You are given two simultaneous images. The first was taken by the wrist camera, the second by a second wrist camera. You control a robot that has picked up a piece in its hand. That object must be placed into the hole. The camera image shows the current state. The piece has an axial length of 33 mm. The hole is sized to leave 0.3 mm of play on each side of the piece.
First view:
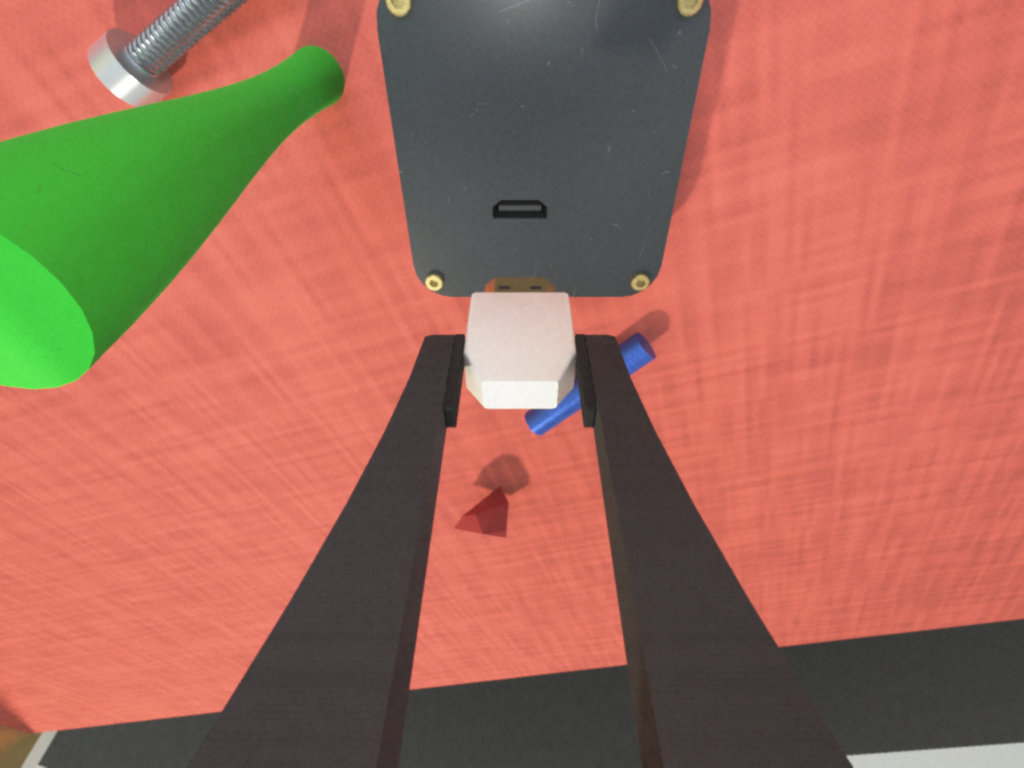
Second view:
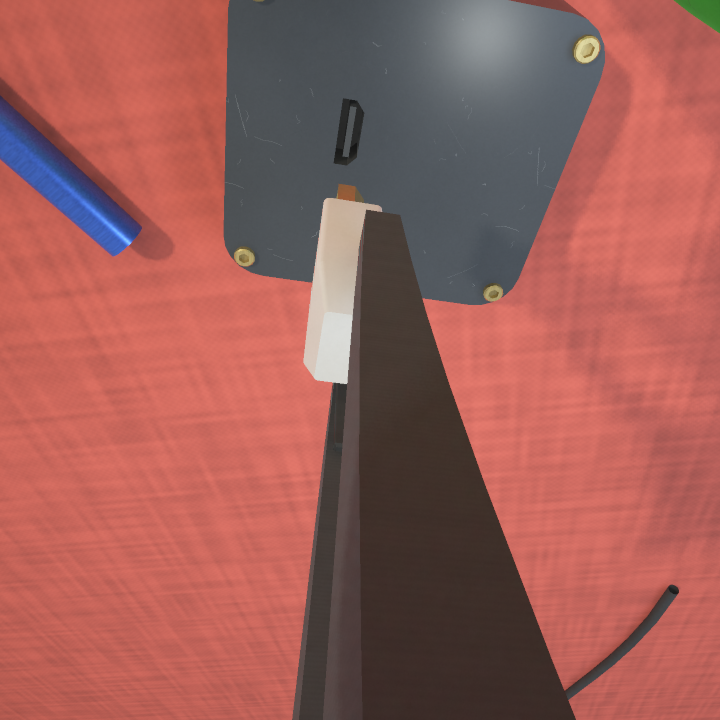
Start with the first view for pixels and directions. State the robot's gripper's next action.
It's lined up and straight, so guide it straight in.
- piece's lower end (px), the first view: (520, 286)
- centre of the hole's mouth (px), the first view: (519, 209)
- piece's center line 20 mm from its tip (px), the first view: (520, 345)
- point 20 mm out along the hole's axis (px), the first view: (519, 243)
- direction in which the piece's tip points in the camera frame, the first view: [0.00, -0.66, 0.76]
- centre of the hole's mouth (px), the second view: (349, 133)
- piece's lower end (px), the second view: (346, 223)
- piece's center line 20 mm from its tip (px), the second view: (343, 292)
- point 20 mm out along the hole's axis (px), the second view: (347, 172)
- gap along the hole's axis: 40.0 mm
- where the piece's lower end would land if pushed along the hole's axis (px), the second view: (349, 134)
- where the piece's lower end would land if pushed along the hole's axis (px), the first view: (520, 208)
